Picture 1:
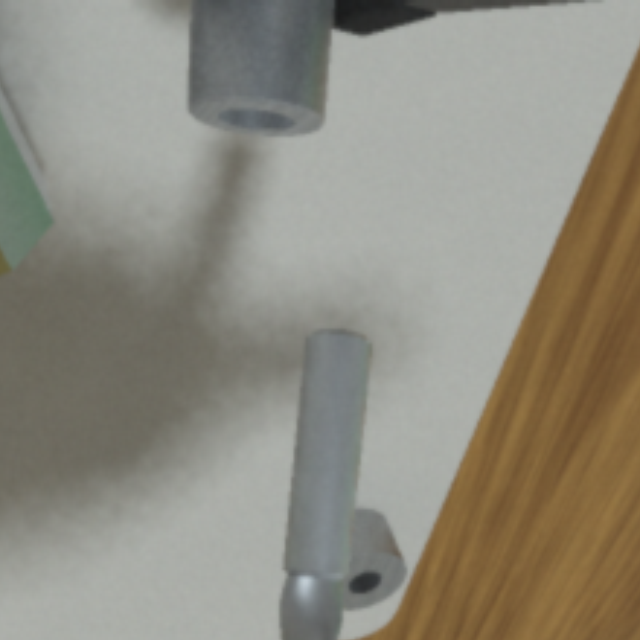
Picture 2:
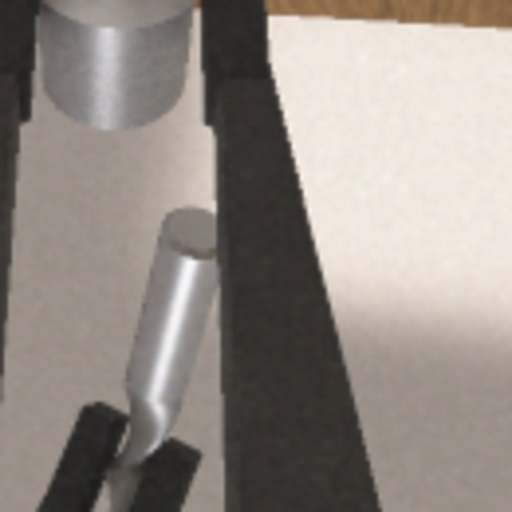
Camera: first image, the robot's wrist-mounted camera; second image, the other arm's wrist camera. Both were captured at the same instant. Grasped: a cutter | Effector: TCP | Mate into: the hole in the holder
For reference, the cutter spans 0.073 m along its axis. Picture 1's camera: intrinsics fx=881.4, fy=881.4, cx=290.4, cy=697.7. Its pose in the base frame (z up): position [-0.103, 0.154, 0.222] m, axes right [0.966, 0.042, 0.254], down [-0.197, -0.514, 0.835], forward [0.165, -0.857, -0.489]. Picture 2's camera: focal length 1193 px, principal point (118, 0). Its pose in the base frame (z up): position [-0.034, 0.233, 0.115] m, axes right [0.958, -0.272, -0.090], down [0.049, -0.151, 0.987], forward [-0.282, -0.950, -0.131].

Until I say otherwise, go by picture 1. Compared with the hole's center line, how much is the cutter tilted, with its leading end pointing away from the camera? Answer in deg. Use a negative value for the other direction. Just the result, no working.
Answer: 12
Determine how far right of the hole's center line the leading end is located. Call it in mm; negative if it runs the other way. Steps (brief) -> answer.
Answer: Leading end at (339, 335), hole at (256, 119)
Gap along the axis ≈ 24.4 mm
Pushed straight in, it lands at (358, 129)
Its miss has a component of 102.6 px right
Scale that way ≈ 7.87 px/mm
Offset = 102.6 / 7.87 = 13.0 mm
Final answer: 13.0
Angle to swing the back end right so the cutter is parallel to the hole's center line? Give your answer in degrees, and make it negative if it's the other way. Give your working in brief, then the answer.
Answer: Leading end at (339, 335)
30 mm back along its center line: (316, 556)
If it were straight, that would be at (320, 552)
The difference has a component of 4.8 px left
At about 6.85 px/mm, that's 4.8 / 6.85 = 0.7 mm
Its back end leans asin(0.7 / 30) = 1° that way, so its leading end points right
Final answer: 1
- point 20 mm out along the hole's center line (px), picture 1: (246, 292)
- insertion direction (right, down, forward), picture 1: [0.08, -0.93, -0.36]
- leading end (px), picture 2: (197, 228)
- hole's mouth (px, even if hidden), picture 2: (113, 74)
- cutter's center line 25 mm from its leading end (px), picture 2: (165, 346)
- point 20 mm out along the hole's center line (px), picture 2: (109, 170)
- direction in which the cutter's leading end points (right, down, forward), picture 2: [0.14, -0.80, -0.59]
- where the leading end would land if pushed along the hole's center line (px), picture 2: (213, 113)
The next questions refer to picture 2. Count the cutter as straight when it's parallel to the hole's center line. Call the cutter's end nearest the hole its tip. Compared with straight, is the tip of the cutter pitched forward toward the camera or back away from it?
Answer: The tip is pitched back away from the camera.
